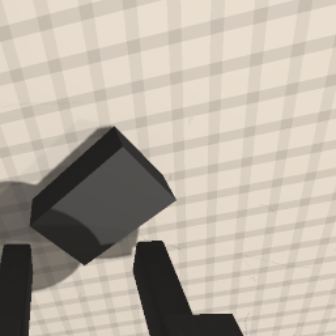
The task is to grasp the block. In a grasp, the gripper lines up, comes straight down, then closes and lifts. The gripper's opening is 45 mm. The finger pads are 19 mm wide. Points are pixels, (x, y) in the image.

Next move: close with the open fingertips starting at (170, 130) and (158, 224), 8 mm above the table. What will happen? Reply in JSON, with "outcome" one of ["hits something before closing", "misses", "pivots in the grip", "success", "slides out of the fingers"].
{"outcome": "slides out of the fingers"}
